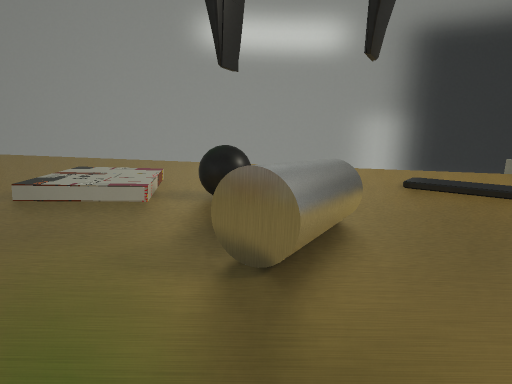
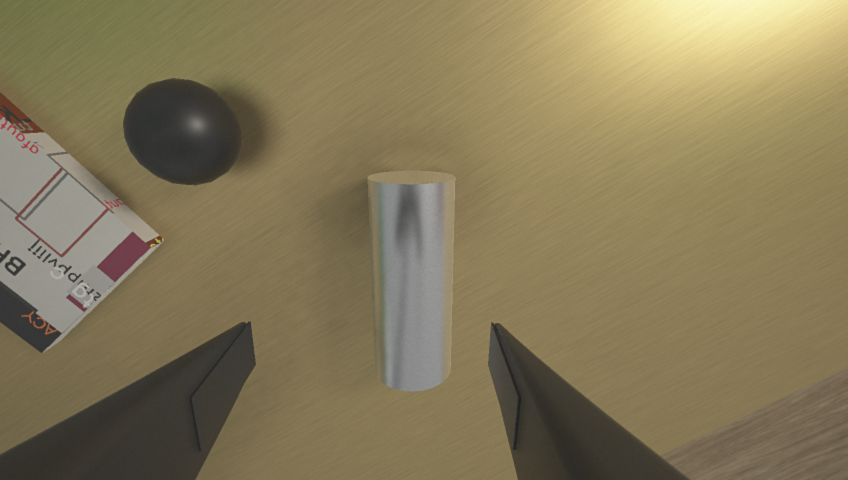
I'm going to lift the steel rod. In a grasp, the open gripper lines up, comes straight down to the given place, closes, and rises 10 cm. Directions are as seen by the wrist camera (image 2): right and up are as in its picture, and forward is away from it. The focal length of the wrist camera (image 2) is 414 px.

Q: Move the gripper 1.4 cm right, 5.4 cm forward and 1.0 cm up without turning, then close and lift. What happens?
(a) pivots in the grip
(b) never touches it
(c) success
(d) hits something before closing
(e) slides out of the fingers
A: e

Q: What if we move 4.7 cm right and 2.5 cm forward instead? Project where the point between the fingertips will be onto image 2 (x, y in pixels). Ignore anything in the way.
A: (499, 327)

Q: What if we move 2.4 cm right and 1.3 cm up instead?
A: (443, 303)
